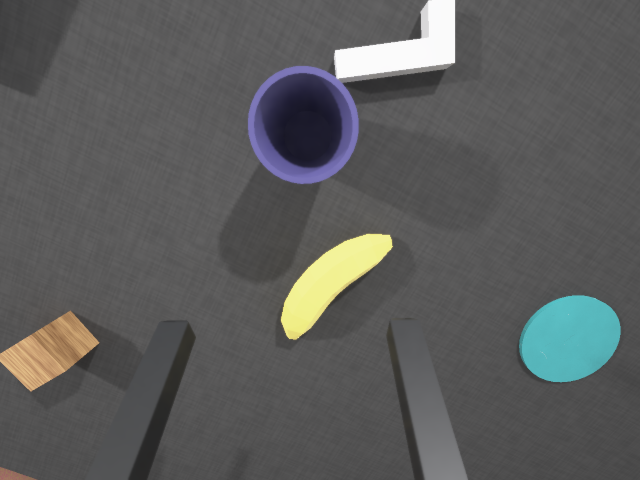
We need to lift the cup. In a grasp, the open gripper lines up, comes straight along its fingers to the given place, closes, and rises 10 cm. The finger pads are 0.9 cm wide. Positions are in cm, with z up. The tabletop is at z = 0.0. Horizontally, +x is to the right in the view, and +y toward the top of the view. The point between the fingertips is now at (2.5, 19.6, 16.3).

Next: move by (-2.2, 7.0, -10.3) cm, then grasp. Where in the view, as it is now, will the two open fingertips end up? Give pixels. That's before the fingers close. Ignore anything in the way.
(213, 131) and (320, 130)

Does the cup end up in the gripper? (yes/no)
yes

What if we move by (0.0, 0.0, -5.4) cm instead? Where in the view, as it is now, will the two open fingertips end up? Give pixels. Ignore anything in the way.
(236, 268) and (363, 267)

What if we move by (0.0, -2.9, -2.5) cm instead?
(223, 353) and (370, 351)
